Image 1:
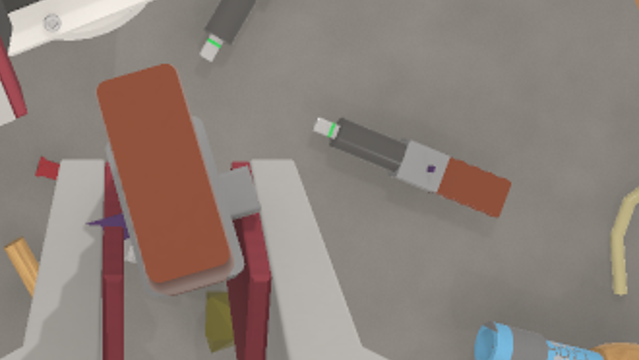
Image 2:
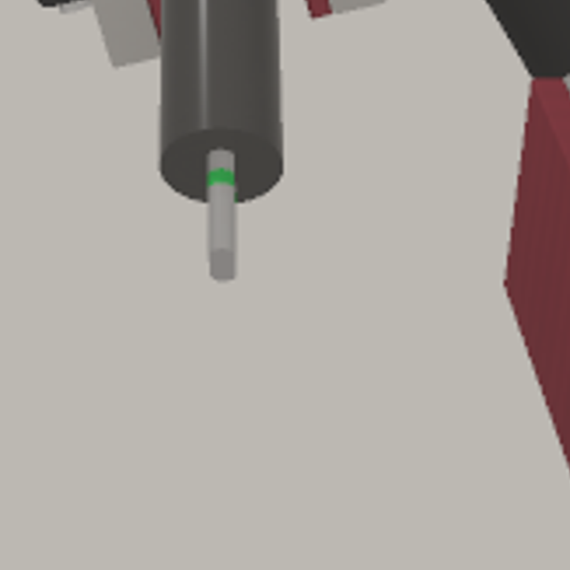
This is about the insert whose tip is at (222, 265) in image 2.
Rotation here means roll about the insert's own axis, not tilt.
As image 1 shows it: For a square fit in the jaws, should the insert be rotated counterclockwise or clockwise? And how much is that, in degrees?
15.7 degrees clockwise

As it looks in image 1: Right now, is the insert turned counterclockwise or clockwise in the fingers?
counterclockwise

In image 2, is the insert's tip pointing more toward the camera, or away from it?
toward

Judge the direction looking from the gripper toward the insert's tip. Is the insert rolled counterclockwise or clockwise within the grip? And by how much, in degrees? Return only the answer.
15.7 degrees counterclockwise

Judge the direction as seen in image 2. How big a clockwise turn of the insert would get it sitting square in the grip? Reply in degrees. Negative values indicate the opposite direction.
-15.7
